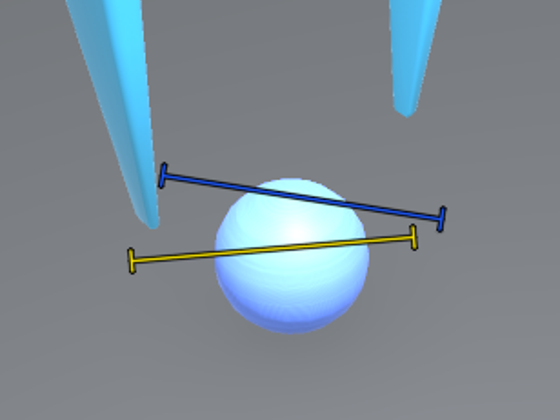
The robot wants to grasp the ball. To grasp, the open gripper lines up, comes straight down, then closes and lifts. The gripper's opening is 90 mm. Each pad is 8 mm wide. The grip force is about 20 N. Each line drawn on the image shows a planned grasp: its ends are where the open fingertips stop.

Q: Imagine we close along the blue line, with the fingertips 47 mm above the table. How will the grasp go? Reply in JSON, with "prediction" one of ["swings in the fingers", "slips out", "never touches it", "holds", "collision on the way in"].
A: {"prediction": "slips out"}
